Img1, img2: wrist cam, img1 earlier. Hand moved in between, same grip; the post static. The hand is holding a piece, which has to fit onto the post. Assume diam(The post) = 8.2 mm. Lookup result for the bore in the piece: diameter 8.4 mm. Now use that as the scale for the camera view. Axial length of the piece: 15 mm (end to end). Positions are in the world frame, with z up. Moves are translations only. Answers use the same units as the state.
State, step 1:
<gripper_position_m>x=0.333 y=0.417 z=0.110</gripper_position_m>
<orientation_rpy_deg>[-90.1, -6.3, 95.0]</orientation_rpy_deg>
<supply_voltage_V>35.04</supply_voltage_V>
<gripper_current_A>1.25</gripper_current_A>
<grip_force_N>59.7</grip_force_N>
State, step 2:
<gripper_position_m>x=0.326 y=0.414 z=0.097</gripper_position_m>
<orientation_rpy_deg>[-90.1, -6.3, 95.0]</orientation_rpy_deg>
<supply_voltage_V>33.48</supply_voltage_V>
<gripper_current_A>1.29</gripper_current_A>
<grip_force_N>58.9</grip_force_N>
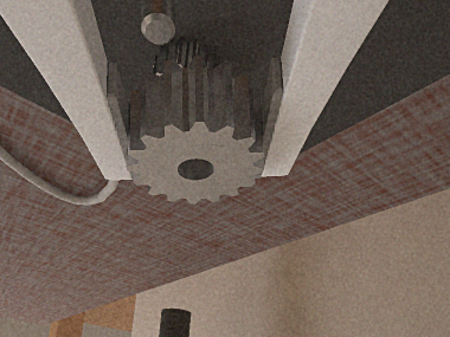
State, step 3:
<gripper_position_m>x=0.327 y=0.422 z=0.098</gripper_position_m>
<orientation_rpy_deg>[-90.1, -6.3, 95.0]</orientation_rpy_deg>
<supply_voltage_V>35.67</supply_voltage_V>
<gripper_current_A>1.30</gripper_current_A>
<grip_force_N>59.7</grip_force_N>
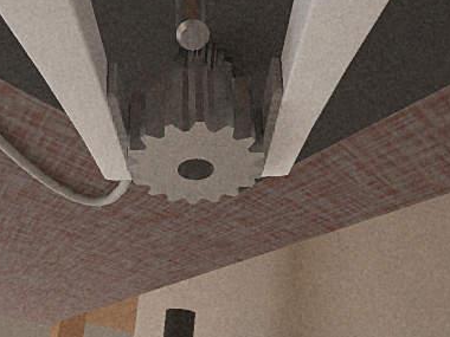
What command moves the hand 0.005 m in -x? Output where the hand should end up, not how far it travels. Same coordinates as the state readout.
x=0.322 y=0.422 z=0.098

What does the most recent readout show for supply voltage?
35.67 V
